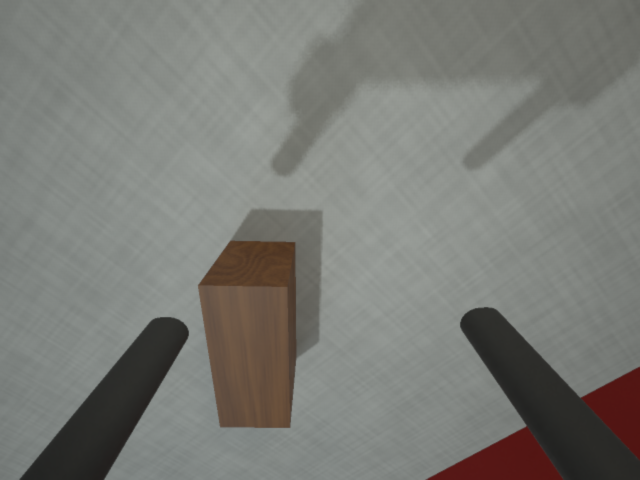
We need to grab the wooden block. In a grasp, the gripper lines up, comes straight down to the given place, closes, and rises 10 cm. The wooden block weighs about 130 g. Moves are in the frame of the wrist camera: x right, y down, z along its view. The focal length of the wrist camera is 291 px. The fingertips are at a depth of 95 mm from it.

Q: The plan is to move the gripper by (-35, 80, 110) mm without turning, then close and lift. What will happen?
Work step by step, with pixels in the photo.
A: Open fingertips: (211, 393) and (334, 390)
Their height above the table: 21 mm
Way in: clear.
Between the pads: nothing. They close 3 mm to the side of it.
Answer: The fingers miss it, and close on air.
